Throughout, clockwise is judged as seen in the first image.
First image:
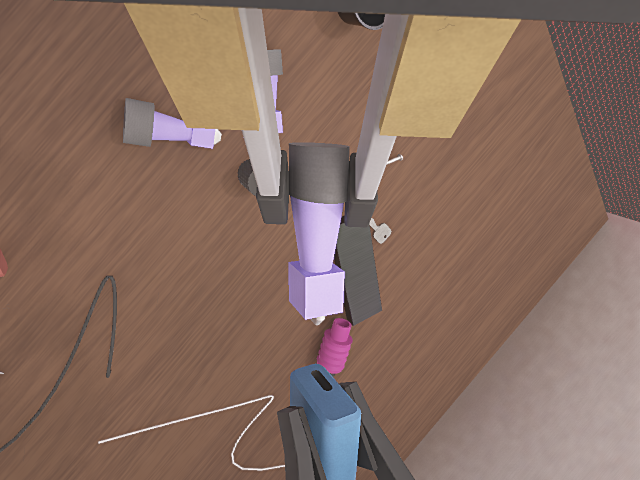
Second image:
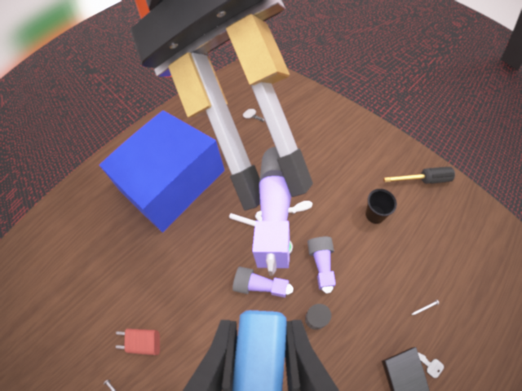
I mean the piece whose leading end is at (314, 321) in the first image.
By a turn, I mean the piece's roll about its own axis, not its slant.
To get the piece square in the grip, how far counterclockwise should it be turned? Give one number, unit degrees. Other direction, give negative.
-24.5
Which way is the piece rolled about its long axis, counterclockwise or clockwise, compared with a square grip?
counterclockwise
